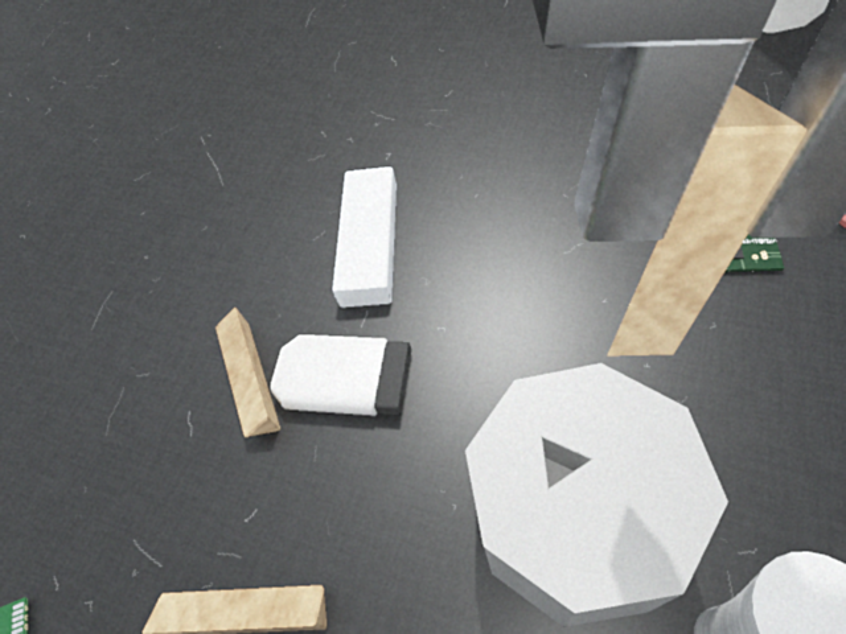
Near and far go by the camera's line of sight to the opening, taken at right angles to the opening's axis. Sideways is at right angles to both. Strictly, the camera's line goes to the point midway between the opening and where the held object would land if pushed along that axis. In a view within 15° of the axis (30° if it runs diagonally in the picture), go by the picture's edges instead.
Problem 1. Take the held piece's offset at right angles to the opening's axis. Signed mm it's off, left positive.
-9.2 mm
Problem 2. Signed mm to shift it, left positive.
9.2 mm
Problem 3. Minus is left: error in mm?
9.2 mm
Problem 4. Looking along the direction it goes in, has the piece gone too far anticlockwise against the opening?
No
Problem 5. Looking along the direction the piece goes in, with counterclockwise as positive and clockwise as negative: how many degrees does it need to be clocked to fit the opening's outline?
30°
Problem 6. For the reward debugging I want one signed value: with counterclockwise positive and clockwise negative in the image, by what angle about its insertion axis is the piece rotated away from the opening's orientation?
-30°
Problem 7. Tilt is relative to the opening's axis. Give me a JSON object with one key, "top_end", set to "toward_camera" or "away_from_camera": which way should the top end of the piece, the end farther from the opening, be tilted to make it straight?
{"top_end": "toward_camera"}
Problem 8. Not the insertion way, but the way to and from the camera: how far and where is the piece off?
15.8 mm too far from the camera
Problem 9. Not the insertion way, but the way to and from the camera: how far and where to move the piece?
15.8 mm closer to the camera
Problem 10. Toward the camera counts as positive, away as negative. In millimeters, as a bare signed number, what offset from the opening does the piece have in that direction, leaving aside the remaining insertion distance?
-15.8
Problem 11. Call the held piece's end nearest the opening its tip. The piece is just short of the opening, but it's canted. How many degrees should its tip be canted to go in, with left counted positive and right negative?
-5°
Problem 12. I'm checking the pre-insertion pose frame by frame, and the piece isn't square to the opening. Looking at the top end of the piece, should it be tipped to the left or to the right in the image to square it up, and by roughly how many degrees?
To the left, about 5°
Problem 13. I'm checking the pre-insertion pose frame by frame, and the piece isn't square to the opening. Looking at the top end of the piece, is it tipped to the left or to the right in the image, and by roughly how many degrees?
To the right, about 5°
